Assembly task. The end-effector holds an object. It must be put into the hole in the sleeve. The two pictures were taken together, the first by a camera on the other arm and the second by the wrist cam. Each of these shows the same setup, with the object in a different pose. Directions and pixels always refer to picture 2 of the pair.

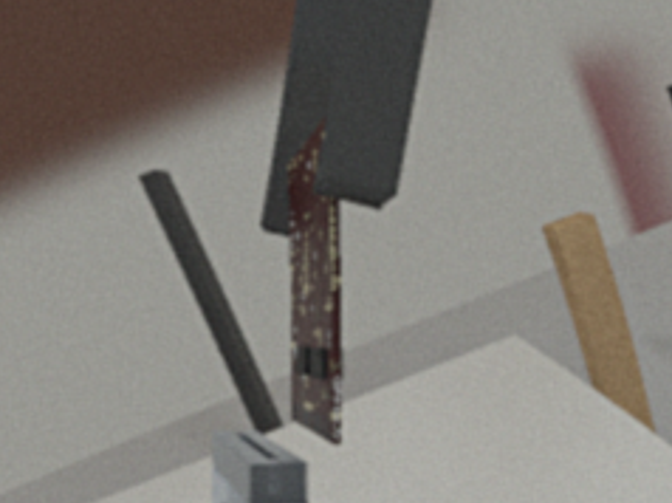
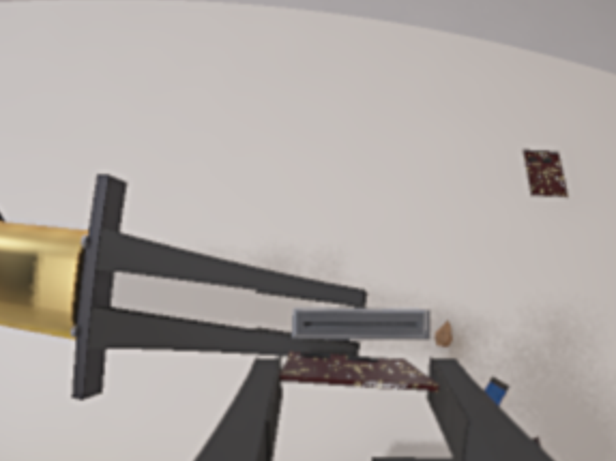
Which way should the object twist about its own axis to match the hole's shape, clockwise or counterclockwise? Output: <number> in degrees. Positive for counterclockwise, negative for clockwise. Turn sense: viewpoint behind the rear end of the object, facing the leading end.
3.5
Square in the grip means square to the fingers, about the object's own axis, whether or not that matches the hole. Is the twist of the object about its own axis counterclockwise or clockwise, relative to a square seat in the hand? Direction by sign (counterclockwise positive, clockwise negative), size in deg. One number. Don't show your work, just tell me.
-3.5
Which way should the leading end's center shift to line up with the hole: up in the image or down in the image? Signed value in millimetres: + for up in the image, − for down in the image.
10.2
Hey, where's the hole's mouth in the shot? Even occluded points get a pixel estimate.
(362, 324)

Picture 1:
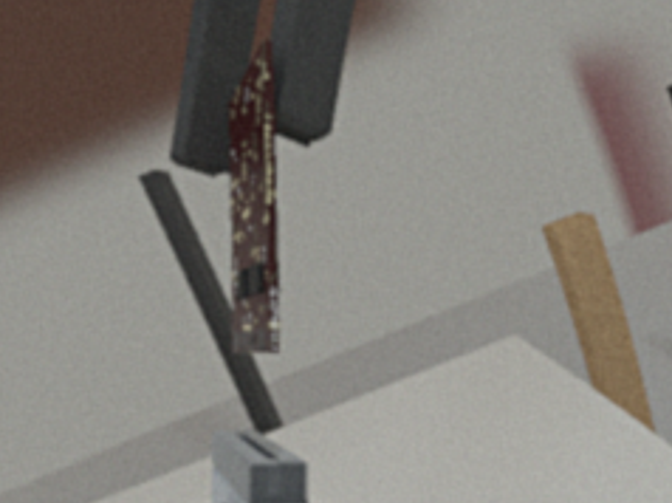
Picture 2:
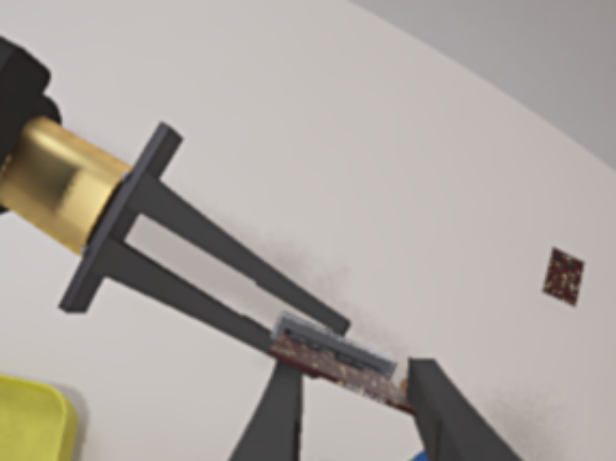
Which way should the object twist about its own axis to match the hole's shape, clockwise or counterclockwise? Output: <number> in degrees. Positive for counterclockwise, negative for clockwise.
0.0
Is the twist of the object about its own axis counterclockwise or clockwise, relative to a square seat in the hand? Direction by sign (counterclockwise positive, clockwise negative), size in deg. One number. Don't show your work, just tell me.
-22.9
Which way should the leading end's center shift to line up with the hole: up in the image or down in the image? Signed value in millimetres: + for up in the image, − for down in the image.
0.2
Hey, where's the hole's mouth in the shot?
(333, 351)

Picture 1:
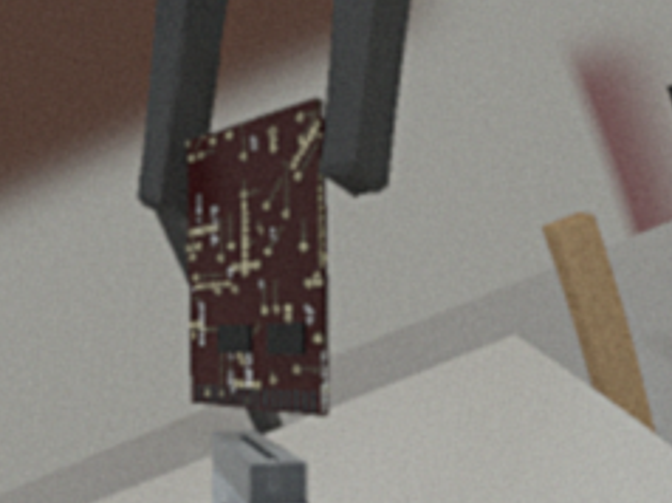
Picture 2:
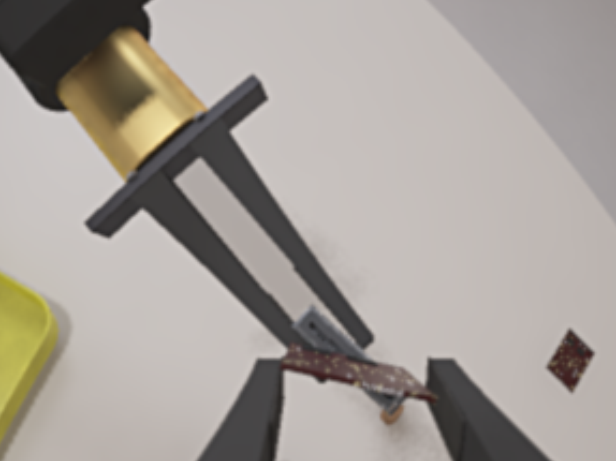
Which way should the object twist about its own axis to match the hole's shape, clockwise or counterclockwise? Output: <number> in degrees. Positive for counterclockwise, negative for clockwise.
-29.2
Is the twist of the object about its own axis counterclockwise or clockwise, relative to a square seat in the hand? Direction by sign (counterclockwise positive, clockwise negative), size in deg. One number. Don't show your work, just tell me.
-12.5
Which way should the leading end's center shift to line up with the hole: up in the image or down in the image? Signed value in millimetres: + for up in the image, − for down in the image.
-2.3
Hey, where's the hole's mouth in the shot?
(351, 361)

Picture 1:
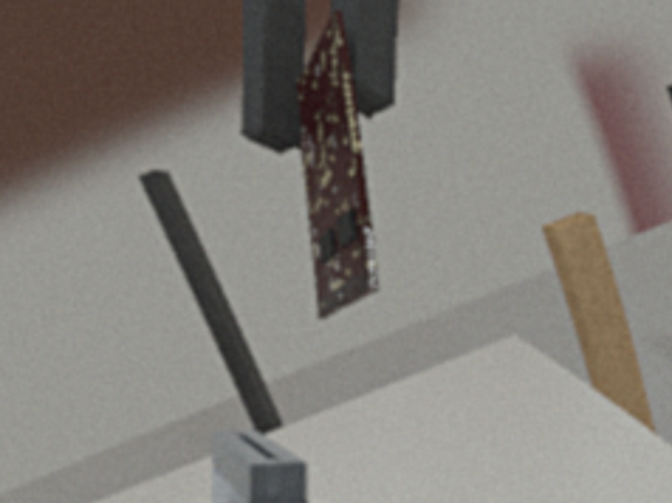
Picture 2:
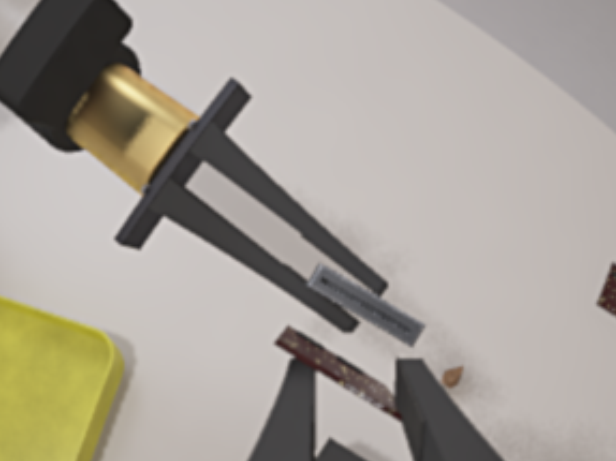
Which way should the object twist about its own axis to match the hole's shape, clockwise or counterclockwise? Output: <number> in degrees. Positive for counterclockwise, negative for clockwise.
1.7
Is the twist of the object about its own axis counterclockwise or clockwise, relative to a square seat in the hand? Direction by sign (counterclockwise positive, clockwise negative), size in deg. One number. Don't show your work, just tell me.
-31.6
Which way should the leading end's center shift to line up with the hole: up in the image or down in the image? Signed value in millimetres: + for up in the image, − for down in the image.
16.2
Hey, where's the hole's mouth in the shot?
(365, 305)

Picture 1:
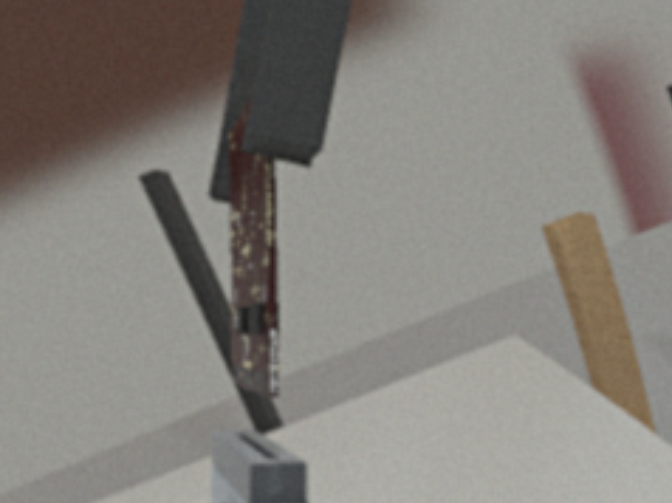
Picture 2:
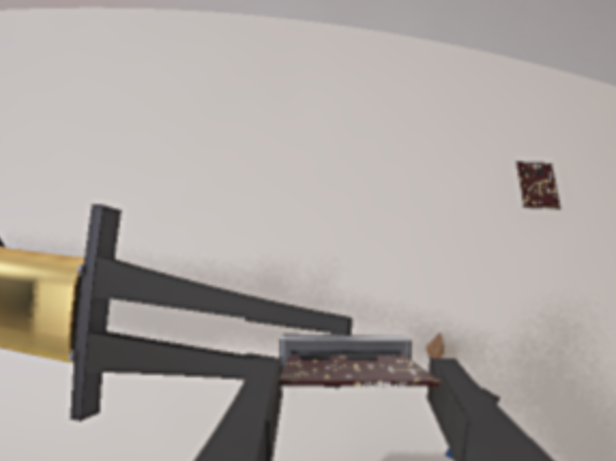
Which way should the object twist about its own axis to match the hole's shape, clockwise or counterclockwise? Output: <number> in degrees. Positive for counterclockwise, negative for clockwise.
0.0
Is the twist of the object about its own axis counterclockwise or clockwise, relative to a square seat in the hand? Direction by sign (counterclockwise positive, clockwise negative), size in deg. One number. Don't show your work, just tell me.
0.0
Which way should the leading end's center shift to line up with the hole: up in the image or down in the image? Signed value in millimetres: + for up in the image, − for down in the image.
0.0
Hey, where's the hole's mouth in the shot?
(346, 353)
